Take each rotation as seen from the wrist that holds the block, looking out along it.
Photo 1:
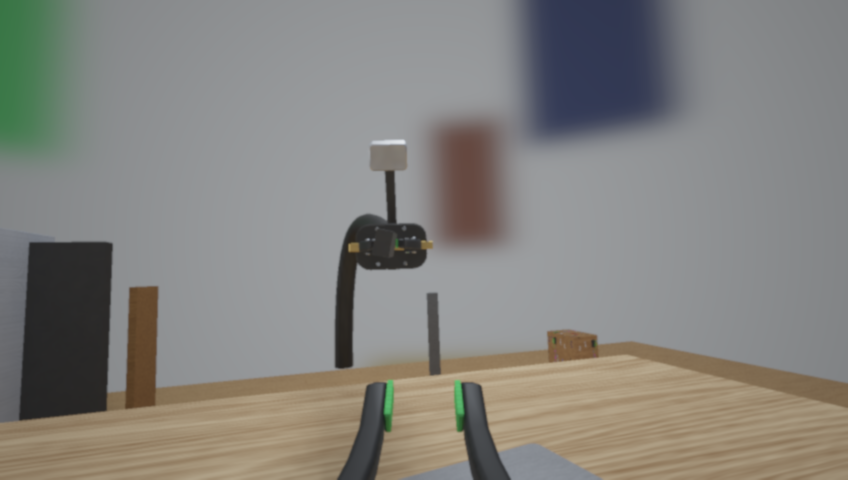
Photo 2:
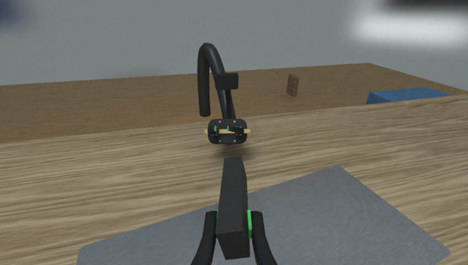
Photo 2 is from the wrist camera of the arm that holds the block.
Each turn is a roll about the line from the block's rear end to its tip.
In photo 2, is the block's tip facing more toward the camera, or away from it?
Away

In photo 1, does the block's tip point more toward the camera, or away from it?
Toward

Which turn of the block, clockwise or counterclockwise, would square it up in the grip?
Clockwise

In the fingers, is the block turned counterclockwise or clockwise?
Counterclockwise
